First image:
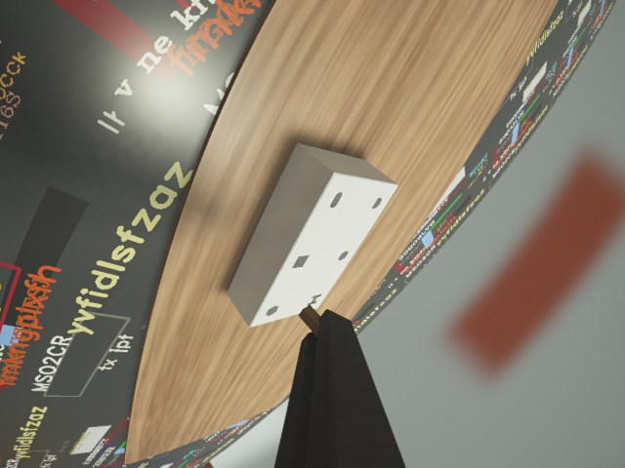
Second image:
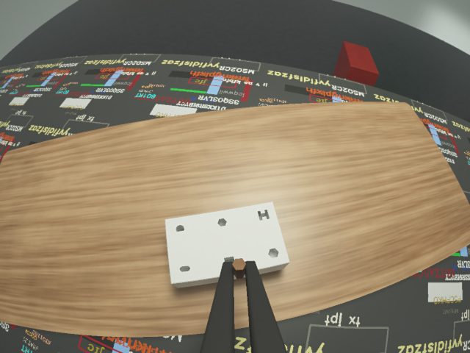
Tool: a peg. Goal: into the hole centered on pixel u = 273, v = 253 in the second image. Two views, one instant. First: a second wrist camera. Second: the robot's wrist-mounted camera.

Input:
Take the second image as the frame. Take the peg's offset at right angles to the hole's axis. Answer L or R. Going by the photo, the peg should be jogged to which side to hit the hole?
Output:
R
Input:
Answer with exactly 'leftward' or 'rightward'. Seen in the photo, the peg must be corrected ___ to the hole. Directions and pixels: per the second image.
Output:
rightward
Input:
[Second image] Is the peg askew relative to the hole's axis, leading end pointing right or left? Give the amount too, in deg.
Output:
2.1° right
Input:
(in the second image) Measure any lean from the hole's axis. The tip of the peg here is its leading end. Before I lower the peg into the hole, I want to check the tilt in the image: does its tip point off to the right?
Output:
Yes
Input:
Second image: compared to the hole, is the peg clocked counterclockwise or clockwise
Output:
clockwise
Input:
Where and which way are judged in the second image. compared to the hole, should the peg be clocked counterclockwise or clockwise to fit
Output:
counterclockwise
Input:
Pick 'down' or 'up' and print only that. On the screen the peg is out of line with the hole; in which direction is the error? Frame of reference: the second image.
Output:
down
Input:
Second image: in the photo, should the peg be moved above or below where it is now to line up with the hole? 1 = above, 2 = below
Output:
1
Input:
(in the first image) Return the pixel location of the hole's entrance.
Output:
(272, 310)
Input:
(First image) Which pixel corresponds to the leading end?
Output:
(305, 311)
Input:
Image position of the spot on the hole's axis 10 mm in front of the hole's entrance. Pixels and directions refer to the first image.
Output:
(283, 325)
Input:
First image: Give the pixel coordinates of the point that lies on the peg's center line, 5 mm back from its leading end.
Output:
(313, 320)
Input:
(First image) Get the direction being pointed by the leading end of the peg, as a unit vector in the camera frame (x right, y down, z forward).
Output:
[-0.62, -0.59, 0.52]
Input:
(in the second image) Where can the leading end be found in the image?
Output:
(239, 274)
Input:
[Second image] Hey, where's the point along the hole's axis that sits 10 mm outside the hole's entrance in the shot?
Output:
(275, 249)
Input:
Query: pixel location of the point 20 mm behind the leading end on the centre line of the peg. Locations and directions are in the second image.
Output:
(239, 268)
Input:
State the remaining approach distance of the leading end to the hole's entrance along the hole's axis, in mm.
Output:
23 mm
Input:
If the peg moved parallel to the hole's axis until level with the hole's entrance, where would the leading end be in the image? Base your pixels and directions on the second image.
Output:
(238, 279)
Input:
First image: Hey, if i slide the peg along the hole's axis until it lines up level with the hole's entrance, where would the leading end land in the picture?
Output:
(273, 271)
